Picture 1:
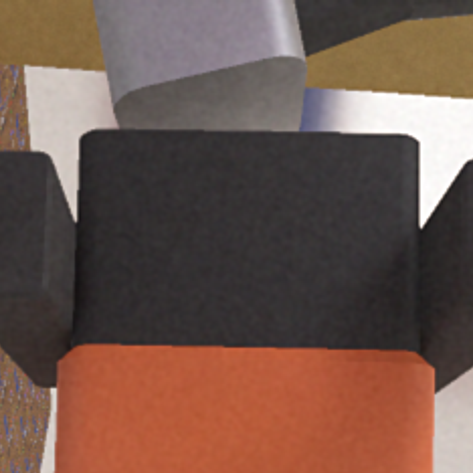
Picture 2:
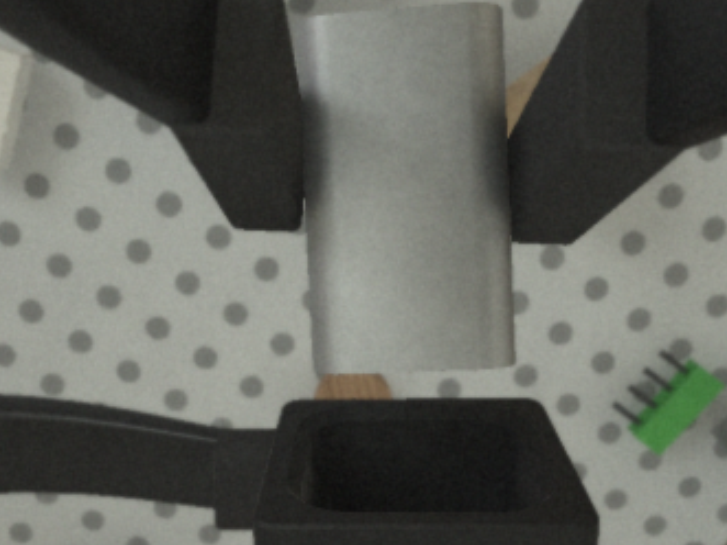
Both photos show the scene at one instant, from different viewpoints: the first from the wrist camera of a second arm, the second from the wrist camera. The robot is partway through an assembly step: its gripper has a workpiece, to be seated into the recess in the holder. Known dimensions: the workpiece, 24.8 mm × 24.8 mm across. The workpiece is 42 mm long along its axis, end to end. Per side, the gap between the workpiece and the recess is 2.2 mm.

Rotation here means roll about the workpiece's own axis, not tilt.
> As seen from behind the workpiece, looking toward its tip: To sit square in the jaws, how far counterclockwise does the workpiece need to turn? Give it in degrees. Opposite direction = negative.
5.1
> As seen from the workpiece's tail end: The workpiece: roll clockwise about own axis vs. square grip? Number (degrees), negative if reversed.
5.1
